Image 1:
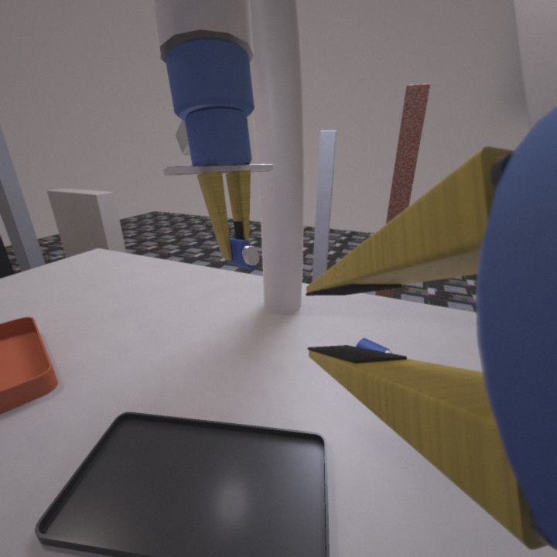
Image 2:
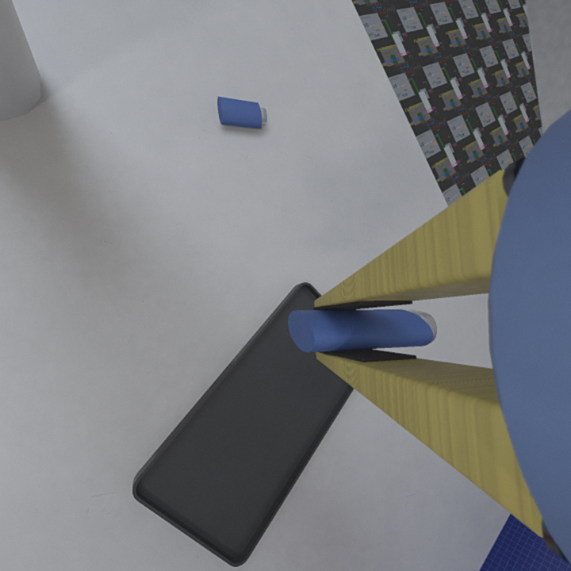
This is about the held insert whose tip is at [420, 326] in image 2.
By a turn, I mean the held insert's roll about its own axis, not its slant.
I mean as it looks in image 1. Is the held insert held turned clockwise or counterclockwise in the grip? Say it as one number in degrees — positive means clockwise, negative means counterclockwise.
-13
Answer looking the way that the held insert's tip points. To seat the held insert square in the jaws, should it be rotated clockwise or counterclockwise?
counterclockwise
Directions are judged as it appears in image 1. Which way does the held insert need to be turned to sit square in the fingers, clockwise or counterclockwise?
clockwise
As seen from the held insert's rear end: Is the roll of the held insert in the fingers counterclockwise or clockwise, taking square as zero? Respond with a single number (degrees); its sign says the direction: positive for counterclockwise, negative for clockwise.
-13
